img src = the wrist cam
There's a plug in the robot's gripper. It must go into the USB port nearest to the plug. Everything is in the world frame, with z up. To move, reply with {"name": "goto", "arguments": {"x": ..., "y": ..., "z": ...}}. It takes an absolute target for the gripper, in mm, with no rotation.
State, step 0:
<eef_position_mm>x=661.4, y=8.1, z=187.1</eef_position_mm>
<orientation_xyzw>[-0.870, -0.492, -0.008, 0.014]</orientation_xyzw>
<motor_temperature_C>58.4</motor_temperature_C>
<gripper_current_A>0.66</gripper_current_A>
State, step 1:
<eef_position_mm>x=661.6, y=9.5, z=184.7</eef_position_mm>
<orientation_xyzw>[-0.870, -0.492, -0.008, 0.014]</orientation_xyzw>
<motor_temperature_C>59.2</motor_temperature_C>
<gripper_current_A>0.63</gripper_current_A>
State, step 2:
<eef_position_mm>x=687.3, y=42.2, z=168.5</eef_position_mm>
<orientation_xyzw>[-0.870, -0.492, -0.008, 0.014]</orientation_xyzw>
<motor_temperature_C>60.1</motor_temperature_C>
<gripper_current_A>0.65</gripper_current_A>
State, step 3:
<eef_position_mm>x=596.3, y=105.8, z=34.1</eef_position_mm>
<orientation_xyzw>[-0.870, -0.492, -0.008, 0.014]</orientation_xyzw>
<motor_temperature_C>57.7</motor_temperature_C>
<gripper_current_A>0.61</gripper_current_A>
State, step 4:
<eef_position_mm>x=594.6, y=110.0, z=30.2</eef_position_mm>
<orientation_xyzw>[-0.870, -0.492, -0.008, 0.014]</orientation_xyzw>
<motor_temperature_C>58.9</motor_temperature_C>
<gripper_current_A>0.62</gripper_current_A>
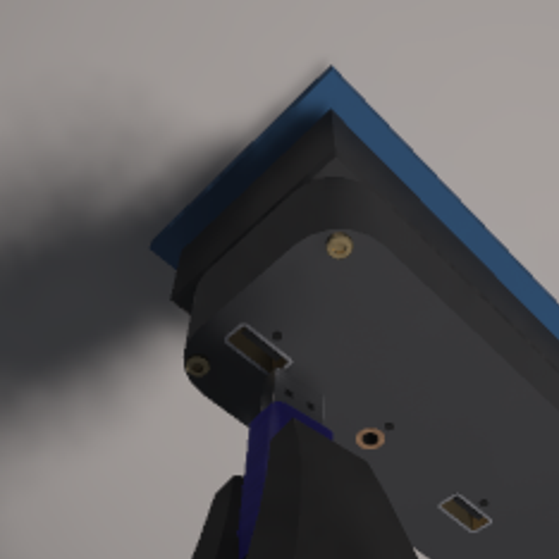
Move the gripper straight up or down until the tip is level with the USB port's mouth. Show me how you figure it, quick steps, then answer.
Now at x=594.6, y=110.0, z=30.2
Move by x=0.0, y=0.0, z=-1.5
x: 594.6 + 0.0 = 594.6
y: 110.0 + 0.0 = 110.0
z: 30.2 - 1.5 = 28.7
Answer: {"name": "goto", "arguments": {"x": 594.6, "y": 110.0, "z": 28.7}}
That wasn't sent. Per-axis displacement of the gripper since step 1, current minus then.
x=-67.0, y=100.5, z=-154.5
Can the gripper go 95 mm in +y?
{"name": "goto", "arguments": {"x": 594.6, "y": 205.0, "z": 30.2}}
